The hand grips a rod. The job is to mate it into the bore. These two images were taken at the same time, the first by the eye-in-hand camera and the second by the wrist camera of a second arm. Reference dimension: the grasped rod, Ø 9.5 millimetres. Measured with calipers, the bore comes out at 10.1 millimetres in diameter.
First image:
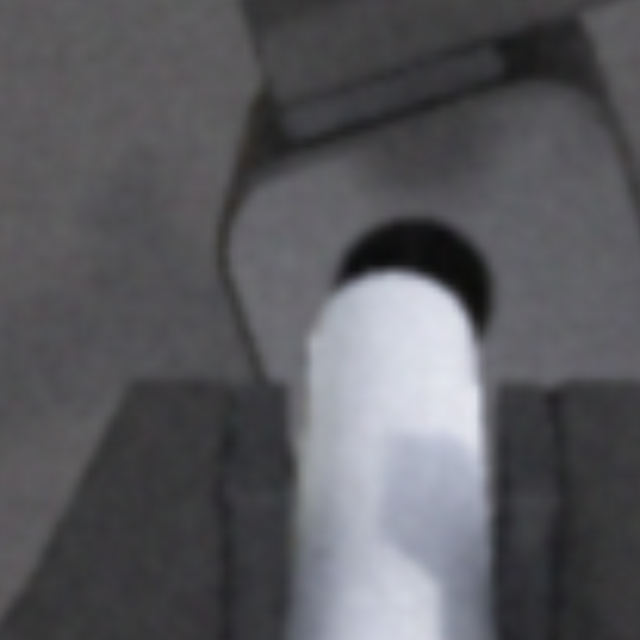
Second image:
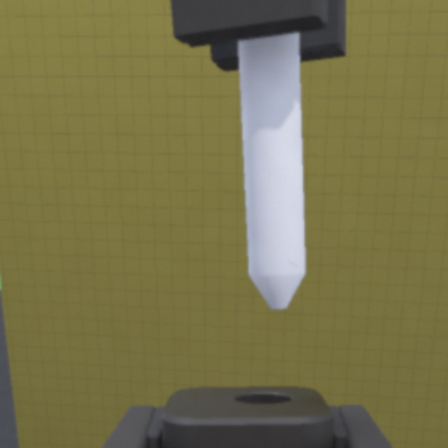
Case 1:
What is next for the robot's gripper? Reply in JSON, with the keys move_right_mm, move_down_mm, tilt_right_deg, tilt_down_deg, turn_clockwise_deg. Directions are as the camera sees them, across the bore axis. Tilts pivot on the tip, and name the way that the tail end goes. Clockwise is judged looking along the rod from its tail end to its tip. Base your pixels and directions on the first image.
{"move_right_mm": 1.3, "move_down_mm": 2.4, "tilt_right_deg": 0, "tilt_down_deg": -2, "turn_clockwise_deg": 0}
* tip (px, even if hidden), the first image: (392, 323)
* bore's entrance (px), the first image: (413, 295)
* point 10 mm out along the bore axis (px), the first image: (413, 337)
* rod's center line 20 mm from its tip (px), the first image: (391, 437)
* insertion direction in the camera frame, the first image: [0.01, -0.31, 0.95]
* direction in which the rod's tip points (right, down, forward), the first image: [0.01, -0.35, 0.94]
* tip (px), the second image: (278, 308)
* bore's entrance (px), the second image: (263, 397)
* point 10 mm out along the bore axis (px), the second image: (263, 340)
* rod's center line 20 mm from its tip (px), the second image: (273, 185)
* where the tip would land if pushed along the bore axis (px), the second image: (278, 397)
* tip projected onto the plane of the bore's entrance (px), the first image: (393, 259)
